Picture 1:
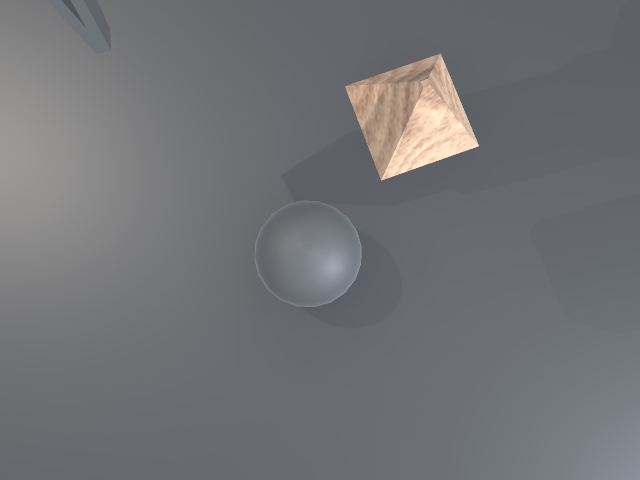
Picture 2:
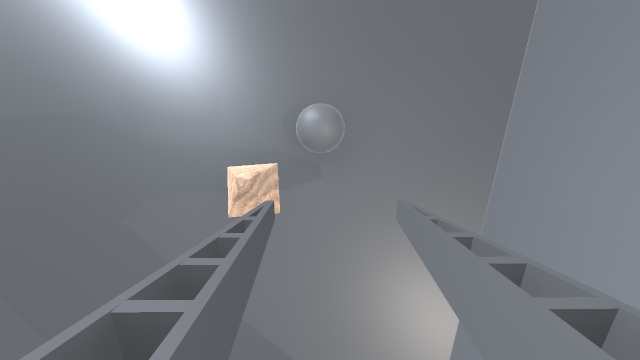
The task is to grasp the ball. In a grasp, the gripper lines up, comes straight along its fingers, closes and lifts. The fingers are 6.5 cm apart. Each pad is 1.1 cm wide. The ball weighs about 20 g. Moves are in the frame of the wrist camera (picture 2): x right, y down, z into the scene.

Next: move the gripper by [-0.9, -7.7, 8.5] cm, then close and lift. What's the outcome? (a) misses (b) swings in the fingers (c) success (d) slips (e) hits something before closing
c

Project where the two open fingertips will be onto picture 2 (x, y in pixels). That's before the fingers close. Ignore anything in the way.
[282, 112] and [355, 112]

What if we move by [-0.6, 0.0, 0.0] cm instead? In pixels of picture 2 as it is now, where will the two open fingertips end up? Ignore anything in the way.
[262, 209] and [385, 209]

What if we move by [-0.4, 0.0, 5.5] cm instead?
[283, 200] and [367, 200]
